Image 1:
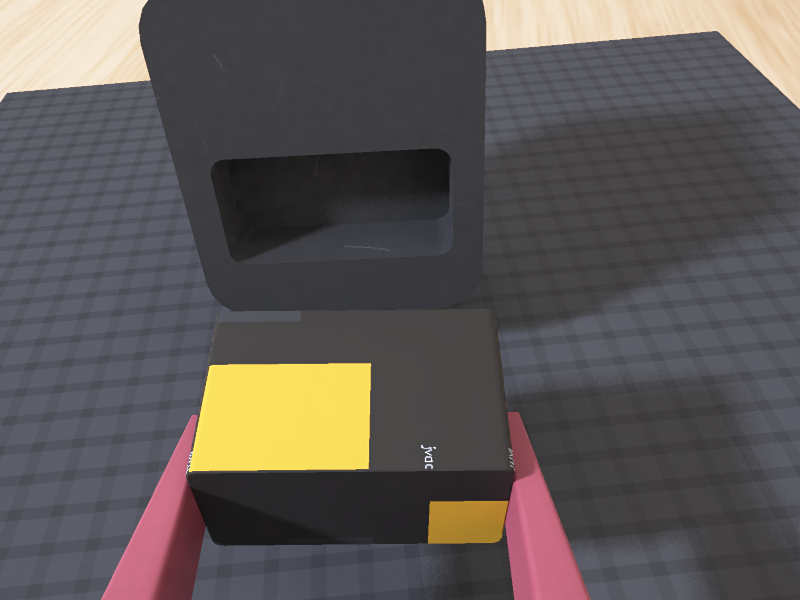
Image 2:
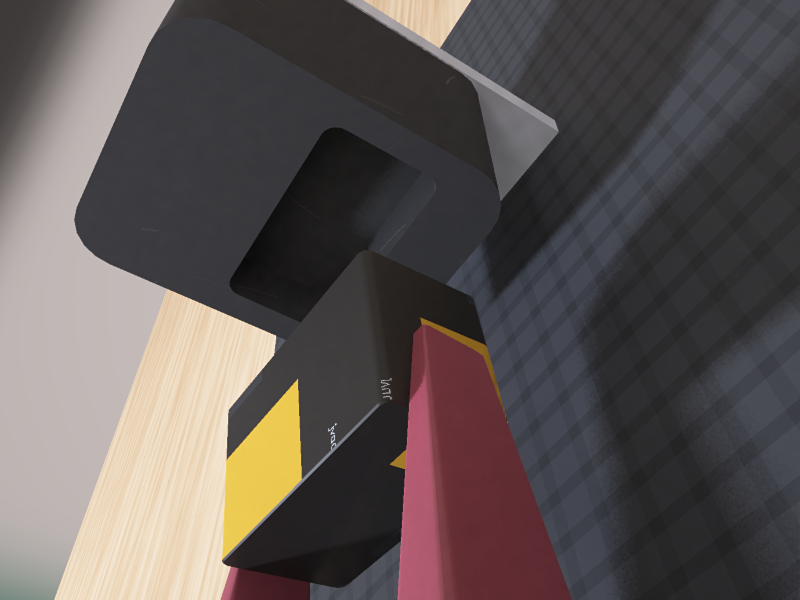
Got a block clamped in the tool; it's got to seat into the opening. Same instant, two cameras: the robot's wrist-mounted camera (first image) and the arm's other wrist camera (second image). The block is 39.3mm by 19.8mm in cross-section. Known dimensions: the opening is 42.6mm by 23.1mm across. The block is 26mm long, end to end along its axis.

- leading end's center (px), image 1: [359, 353]
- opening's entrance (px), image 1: [336, 209]
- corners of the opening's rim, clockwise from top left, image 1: [206, 160], [451, 147], [453, 254], [232, 265]
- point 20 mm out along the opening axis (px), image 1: [329, 277]
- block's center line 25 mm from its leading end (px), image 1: [354, 506]
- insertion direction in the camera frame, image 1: [-0.01, -0.64, 0.76]
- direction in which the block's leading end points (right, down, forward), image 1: [-0.01, -0.74, 0.67]
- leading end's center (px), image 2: [345, 358]
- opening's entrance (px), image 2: [328, 238]
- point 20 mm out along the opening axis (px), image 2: [321, 307]
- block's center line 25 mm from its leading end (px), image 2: [360, 504]
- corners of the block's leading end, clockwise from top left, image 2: [363, 245], [477, 298], [331, 445], [225, 413]
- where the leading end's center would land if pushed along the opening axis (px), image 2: [352, 224]
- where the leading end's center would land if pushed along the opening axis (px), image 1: [365, 218]
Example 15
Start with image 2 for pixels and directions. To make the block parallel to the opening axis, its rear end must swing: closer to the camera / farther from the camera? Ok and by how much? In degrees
closer, 4 degrees
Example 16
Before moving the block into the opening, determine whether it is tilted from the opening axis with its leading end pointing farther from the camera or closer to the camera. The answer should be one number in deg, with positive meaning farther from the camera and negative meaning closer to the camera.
-4
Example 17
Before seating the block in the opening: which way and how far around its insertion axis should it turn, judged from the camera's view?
counterclockwise 3°
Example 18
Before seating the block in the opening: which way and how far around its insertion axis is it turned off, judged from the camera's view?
clockwise 3°
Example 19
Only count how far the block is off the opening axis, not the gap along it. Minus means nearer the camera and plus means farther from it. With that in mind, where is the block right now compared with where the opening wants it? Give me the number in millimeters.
-3.6 mm
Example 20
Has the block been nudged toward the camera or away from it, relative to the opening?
Toward it
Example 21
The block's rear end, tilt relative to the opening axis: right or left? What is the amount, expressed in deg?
right, 7 degrees
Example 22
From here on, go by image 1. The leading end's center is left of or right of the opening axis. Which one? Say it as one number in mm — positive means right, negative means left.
5.4
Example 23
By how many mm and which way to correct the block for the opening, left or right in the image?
5.4 mm left
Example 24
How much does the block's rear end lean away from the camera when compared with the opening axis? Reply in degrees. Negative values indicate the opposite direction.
7
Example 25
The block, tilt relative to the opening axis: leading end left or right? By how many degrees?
left, 1 degree
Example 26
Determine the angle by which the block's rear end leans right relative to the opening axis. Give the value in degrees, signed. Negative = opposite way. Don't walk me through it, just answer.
1
